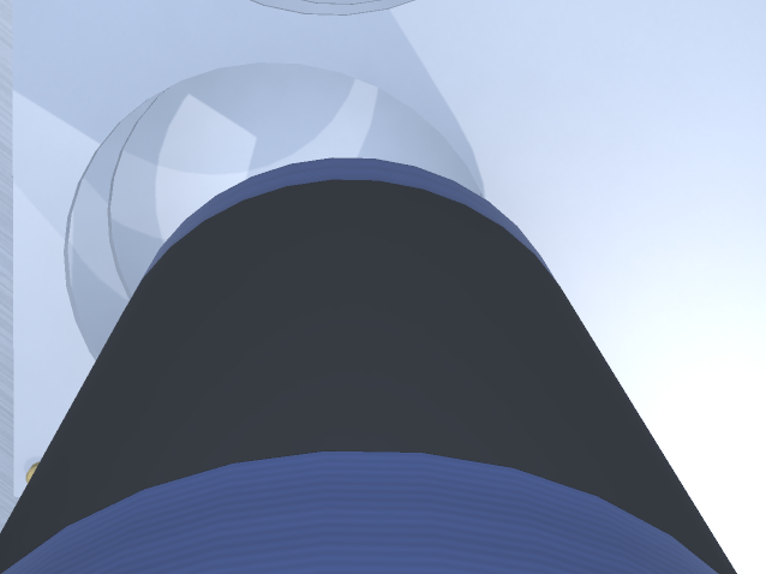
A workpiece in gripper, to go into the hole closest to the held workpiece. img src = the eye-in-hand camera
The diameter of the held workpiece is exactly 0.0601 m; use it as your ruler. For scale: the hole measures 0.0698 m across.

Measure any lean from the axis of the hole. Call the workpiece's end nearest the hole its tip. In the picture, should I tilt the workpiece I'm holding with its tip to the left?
No

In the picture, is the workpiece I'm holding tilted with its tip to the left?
Yes

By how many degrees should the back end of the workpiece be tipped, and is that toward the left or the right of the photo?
4°, toward the left.

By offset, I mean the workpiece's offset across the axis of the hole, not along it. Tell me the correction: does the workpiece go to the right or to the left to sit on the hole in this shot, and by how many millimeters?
To the left, 12.4 millimeters

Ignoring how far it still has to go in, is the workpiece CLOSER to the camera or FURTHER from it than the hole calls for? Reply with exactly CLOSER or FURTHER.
FURTHER
